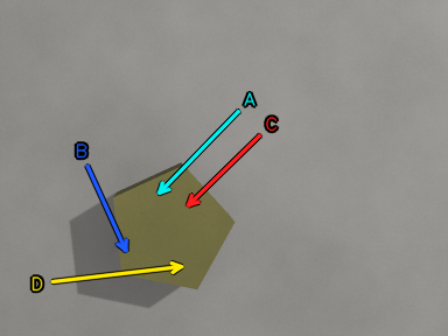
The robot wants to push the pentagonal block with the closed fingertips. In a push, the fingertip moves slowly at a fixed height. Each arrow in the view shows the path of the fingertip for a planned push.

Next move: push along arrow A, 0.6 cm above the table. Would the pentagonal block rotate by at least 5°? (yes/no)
yes
